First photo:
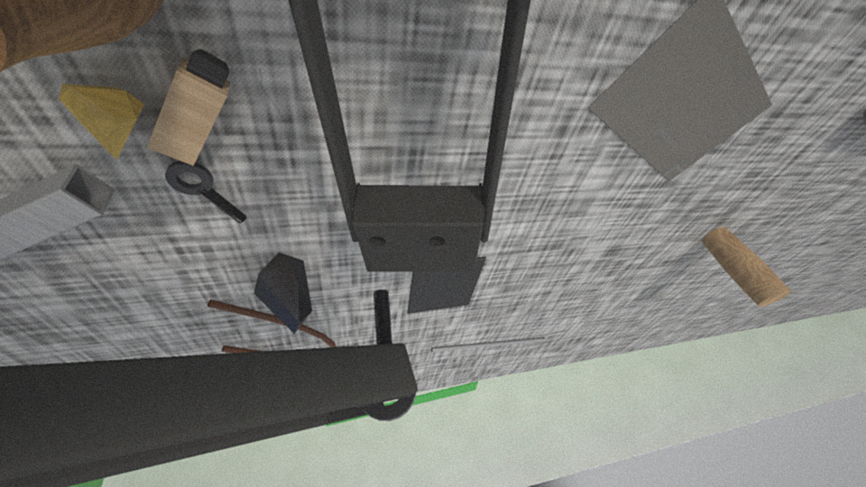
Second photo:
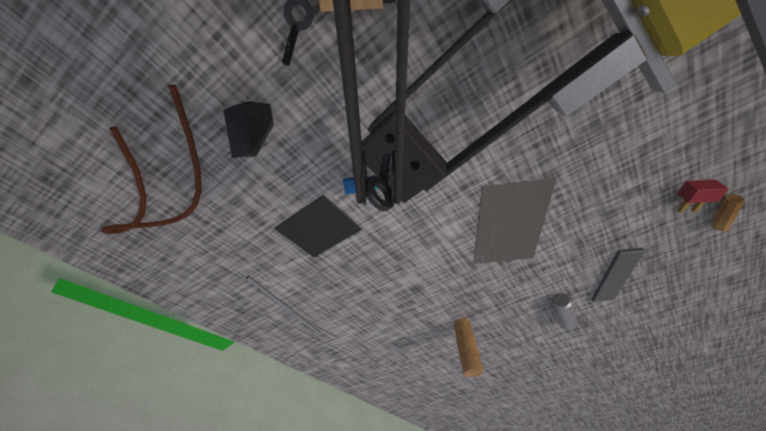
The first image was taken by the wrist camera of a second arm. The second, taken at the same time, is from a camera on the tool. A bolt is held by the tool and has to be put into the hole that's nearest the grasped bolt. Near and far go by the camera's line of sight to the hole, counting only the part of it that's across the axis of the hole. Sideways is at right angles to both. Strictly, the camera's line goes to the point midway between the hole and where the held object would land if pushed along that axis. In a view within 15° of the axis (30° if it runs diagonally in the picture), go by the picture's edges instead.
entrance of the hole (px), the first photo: (377, 241)
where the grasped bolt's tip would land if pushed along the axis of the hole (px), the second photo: (394, 141)
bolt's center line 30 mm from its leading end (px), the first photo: (387, 392)
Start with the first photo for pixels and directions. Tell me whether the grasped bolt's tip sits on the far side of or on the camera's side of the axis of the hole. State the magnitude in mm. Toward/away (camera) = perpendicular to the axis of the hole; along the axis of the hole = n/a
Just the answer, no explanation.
camera's side, 1.8 mm
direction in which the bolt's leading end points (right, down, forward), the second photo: [0.13, -0.67, 0.73]
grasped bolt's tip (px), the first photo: (381, 292)
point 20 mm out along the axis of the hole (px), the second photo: (382, 153)
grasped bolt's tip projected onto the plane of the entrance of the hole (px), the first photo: (386, 239)
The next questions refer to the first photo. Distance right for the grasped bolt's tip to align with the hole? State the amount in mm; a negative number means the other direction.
-2.9
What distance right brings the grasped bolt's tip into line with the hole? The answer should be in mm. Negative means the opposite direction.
-2.9
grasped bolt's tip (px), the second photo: (388, 156)
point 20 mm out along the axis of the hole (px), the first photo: (371, 292)
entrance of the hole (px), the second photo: (389, 138)
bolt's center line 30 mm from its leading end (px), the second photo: (379, 194)
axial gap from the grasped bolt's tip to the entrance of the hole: 20.6 mm
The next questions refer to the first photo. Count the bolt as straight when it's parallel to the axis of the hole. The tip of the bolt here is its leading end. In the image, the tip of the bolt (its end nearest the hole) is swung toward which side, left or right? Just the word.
left
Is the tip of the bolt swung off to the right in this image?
No.
